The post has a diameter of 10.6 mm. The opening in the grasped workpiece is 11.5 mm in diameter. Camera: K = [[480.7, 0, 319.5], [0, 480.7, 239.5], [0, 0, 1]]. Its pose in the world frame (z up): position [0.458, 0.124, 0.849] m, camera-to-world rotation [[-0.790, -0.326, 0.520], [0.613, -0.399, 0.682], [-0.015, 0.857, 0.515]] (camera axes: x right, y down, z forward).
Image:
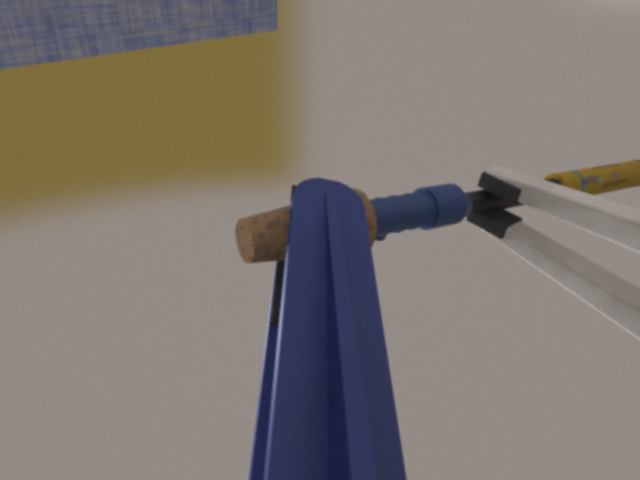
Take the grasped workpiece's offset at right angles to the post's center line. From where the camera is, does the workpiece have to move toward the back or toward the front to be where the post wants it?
back
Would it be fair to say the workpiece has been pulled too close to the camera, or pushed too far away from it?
pulled
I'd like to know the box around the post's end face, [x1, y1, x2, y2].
[453, 193, 472, 217]
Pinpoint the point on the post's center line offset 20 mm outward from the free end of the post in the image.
(429, 211)
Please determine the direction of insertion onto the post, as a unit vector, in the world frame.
[-0.36, 0.93, 0.10]
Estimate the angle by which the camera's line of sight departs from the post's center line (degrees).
43.0 degrees
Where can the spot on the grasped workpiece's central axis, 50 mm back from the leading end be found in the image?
(353, 221)
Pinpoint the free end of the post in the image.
(462, 205)
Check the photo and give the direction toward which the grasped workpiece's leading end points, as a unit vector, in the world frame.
[-0.36, 0.93, 0.10]
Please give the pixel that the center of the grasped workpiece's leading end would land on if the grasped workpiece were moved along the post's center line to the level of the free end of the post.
(471, 200)
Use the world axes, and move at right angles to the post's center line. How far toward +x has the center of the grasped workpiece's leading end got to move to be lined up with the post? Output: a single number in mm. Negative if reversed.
3.7
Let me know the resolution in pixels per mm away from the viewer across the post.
1.8
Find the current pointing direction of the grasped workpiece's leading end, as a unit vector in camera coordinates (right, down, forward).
[0.85, -0.17, 0.50]
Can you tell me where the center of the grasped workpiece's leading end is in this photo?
(451, 203)
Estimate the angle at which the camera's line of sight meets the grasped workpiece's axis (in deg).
44.2 degrees
